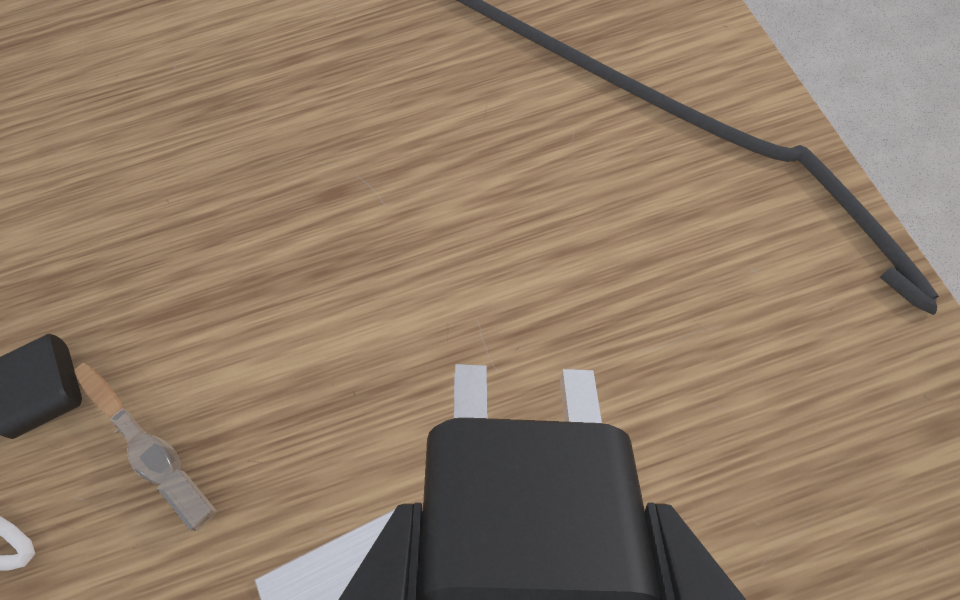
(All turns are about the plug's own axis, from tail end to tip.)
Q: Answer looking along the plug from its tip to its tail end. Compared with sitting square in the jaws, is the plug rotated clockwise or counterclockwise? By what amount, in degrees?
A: counterclockwise, 4 degrees
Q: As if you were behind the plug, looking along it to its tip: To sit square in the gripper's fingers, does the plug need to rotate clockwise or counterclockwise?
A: counterclockwise
